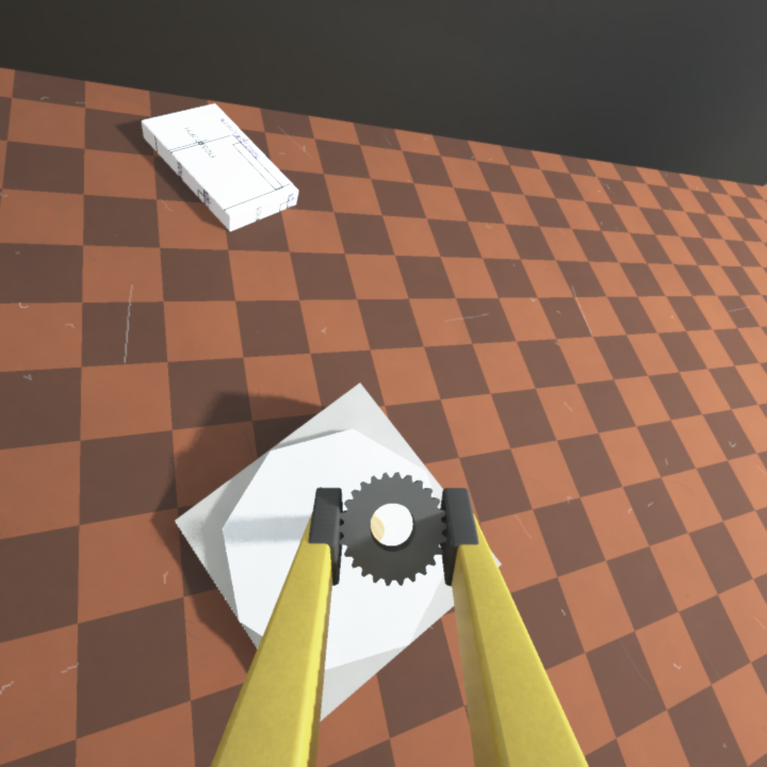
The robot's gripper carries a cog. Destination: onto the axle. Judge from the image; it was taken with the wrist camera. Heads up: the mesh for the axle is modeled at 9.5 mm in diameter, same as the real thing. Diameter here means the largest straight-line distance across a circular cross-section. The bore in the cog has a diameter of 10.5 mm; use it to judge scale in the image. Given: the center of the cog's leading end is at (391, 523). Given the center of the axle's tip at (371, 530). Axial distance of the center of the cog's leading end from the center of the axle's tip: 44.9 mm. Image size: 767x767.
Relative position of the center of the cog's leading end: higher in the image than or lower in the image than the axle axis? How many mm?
Higher, 6.2 mm

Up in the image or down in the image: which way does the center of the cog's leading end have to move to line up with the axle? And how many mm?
Down, 6.2 mm

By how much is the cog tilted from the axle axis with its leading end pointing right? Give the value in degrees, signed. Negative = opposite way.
0

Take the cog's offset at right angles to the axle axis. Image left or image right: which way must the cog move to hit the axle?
Image left

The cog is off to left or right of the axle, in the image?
Right

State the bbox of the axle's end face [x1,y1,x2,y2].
[357, 516, 384, 544]

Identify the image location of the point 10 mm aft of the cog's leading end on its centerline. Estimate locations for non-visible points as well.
(392, 527)

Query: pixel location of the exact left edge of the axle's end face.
(357, 530)

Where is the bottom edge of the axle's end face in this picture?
(371, 544)

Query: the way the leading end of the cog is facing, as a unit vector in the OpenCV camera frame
[-0.01, 0.22, 0.98]

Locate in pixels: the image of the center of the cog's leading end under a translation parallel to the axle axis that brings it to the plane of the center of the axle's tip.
(387, 511)

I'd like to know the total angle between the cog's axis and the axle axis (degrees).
0°
